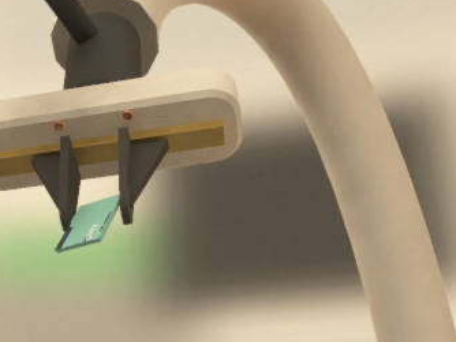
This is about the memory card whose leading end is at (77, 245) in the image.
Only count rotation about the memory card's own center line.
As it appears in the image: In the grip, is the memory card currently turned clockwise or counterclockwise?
Counterclockwise
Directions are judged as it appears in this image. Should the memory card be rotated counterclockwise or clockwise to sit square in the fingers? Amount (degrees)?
Clockwise, 20°
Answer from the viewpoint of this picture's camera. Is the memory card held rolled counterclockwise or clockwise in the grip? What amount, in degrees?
Counterclockwise, 20°
